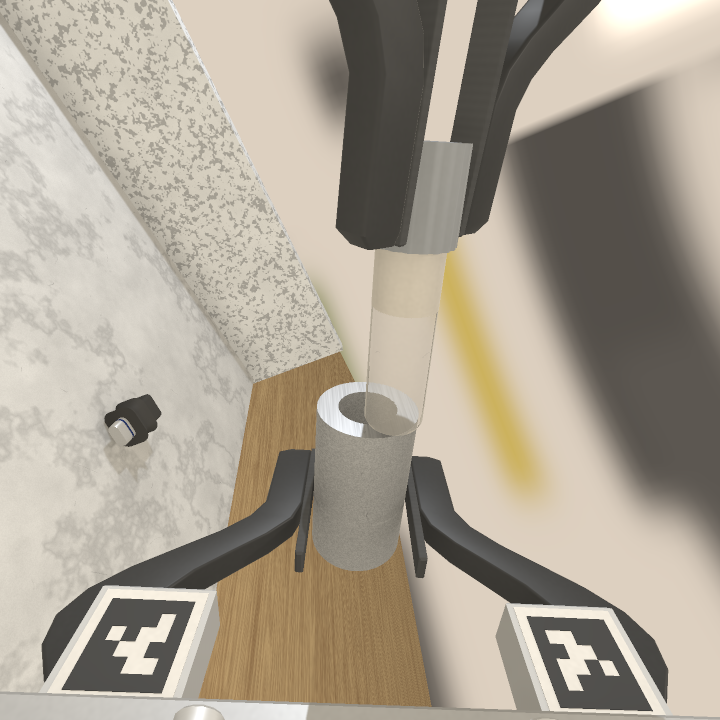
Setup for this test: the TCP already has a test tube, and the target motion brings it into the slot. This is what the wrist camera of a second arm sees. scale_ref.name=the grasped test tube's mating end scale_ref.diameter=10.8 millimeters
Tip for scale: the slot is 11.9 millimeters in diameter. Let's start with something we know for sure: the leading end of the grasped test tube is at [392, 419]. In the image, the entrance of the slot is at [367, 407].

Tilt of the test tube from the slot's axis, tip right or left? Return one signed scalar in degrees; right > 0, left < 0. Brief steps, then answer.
Tip at [392, 419]
30 mm back along its center line: [409, 261]
If it were straight, that would be at [414, 260]
The difference has a component of 4.5 px left
At about 6.47 px/mm, that's 4.5 / 6.47 = 0.7 mm
Its rear end leans asin(0.7 / 30) = 1° that way, so its tip points right
=> 1

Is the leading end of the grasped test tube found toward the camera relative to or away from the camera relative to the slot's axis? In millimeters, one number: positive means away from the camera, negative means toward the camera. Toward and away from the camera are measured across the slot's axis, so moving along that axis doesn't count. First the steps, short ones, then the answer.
Tip at [392, 419], slot at [367, 407]
Gap along the axis ≈ 1.3 mm
Pushed straight in, it lands at [392, 425]
Its miss has a component of 14.9 px toward the camera
Scale that way ≈ 2.87 px/mm
Offset = 14.9 / 2.87 = 5.2 mm
=> -5.2

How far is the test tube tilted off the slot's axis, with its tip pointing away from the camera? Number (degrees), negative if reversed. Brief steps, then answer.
If it were straight, the test tube would be seen about 56° from end-on
It's seen about 54° from end-on
Its rear end leans 56 - 54 = 2° toward the camera, so its tip points away from the camera
=> 2
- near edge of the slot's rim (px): [365, 424]
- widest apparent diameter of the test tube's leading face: 52 px
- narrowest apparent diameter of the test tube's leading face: 30 px
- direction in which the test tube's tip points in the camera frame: [-0.05, 0.88, 0.47]
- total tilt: 2°
